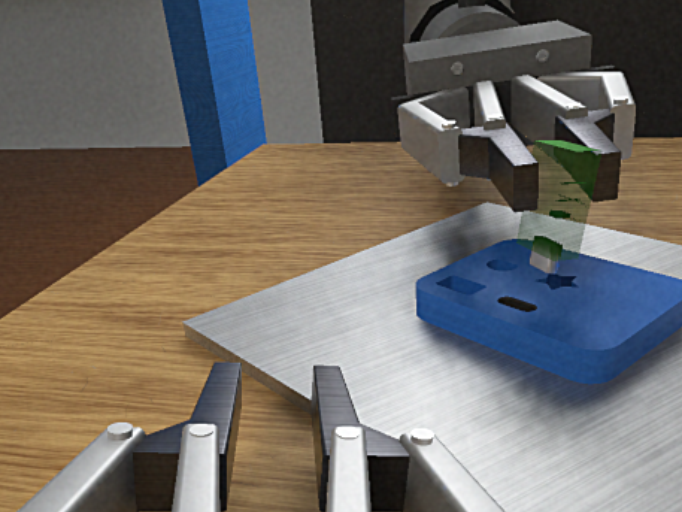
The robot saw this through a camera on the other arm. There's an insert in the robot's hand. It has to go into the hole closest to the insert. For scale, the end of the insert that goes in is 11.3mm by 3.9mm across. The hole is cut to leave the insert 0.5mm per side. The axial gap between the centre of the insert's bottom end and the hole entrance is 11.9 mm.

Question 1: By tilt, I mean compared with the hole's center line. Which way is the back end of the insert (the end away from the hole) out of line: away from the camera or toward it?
Away from the camera
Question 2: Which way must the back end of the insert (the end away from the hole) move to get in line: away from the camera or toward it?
Toward it
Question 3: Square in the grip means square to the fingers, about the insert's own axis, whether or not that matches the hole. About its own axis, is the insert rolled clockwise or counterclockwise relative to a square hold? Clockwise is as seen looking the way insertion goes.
counterclockwise
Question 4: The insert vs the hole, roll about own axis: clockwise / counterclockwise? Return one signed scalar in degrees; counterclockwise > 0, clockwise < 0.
-19
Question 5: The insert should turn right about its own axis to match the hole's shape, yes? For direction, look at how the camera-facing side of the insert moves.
yes
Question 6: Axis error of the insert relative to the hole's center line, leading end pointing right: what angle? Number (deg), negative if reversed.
-6
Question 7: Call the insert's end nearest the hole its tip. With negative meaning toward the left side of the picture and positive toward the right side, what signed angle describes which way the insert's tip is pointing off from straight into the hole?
-6°
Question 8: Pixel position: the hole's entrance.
(516, 303)
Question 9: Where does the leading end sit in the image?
(542, 267)
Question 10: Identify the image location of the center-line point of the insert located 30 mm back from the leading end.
(563, 165)
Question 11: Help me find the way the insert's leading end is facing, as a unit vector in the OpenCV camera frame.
[-0.05, 0.88, 0.48]
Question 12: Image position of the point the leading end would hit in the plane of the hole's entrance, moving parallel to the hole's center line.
(539, 303)
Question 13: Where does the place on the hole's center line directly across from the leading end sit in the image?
(519, 268)
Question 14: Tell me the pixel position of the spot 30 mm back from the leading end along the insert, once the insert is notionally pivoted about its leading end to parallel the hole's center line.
(552, 167)
